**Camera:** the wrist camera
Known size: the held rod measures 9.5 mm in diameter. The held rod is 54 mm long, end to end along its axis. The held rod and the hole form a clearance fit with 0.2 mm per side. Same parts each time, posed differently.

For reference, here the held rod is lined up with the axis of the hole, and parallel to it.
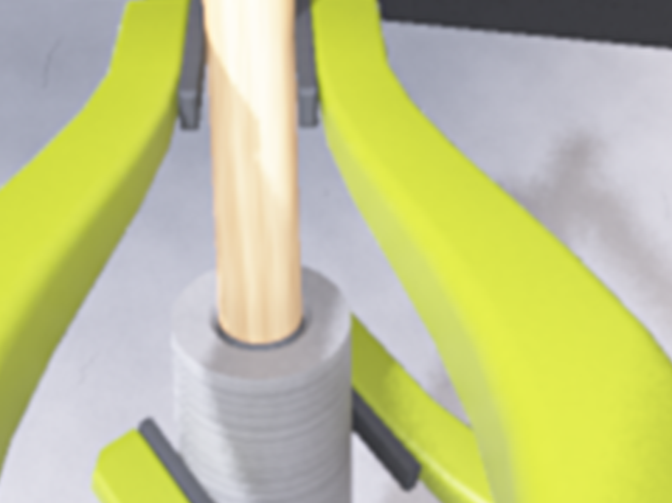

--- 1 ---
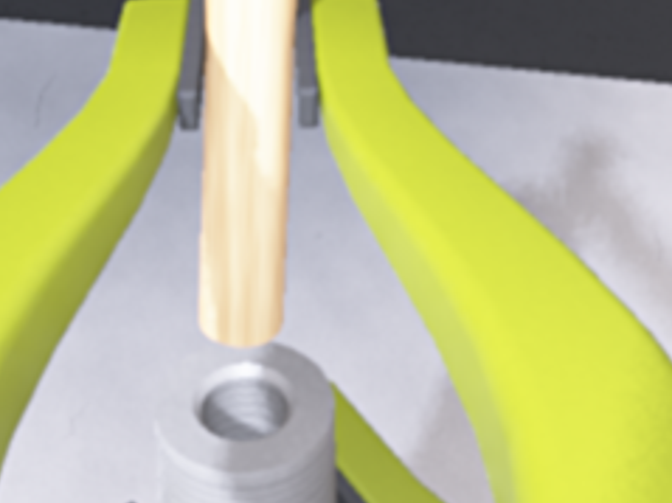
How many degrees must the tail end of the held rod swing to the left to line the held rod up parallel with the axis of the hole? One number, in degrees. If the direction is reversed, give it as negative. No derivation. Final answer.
4

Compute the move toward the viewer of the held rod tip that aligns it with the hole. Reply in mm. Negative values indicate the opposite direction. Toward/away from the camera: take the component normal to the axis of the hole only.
1.9

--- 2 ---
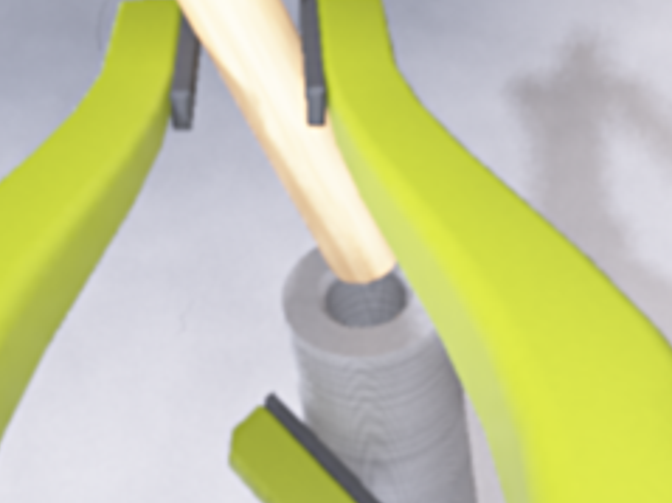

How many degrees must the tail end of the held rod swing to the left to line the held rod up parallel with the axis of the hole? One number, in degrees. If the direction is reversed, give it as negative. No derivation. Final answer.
-13

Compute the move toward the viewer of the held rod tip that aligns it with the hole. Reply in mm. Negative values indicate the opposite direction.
2.1

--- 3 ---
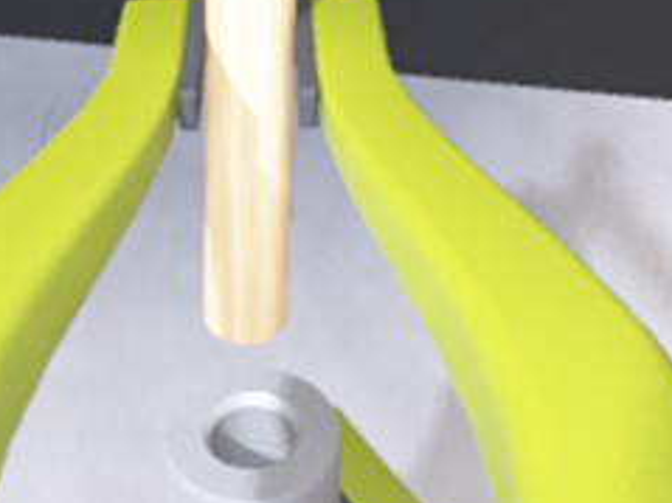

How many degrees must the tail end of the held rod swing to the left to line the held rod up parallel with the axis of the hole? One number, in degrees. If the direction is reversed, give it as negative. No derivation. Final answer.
3

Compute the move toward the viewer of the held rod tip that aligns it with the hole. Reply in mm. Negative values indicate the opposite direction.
0.0
